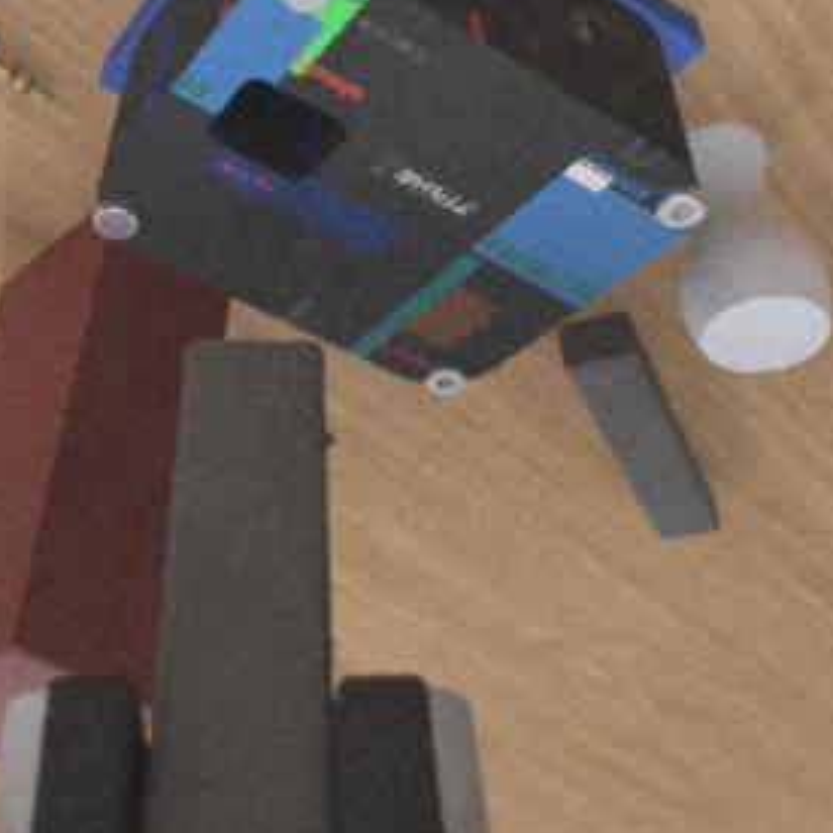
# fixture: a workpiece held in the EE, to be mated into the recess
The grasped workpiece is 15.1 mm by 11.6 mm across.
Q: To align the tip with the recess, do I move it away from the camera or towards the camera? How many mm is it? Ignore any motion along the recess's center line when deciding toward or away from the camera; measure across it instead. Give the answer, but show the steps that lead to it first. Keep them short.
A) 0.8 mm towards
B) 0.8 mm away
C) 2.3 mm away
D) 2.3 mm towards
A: Tip at (255, 375), recess at (277, 131)
Gap along the axis ≈ 43.6 mm
Pushed straight in, it lands at (281, 119)
Its miss has a component of 12.6 px towards the camera
Scale that way ≈ 5.49 px/mm
Offset = 12.6 / 5.49 = 2.3 mm
Answer: C
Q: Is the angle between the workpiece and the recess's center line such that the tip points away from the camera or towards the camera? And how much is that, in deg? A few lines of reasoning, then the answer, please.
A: Tip at (255, 375)
30 mm back along its center line: (247, 621)
If it were straight, that would be at (229, 634)
The difference has a component of 12.9 px towards the camera
At about 4.71 px/mm, that's 12.9 / 4.71 = 2.7 mm
Its rear end leans asin(2.7 / 30) = 5° that way, so its tip points away from the camera
Answer: Away, 5°
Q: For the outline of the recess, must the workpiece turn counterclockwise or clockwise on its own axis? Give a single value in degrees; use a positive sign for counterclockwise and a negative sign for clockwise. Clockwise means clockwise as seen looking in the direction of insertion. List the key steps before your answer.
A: Across its tip, its midline runs from (188, 374) to (323, 376)
Matched to the recess, that would run from (197, 349) to (311, 400)
So it's rolled about 33° counterclockwise
Answer: -33
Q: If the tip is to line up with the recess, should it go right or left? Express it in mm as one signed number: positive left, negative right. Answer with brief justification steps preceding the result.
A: Tip at (255, 375), recess at (277, 131)
Gap along the axis ≈ 43.6 mm
Pushed straight in, it lands at (281, 119)
Its miss has a component of 2.8 px right
Scale that way ≈ 7.26 px/mm
Offset = 2.8 / 7.26 = 0.4 mm
Answer: 0.4
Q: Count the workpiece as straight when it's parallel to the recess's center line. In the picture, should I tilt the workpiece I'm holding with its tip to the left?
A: No
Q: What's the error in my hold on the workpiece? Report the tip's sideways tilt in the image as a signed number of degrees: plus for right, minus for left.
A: -3°
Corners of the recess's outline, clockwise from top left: (251, 72), (355, 129), (300, 186), (200, 134)
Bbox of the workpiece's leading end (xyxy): [185, 338, 325, 410]
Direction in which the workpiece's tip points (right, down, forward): [0.04, -0.66, 0.75]
